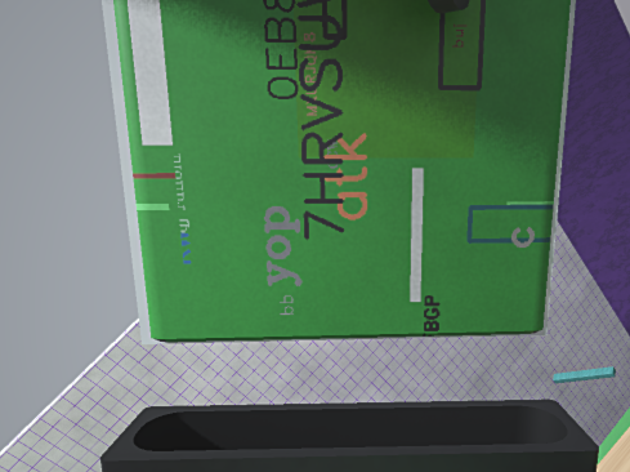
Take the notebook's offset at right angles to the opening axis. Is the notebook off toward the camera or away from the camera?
away from the camera
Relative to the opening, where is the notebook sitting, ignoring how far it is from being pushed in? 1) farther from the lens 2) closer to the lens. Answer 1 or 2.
1
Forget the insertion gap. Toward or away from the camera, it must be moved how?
Toward the camera
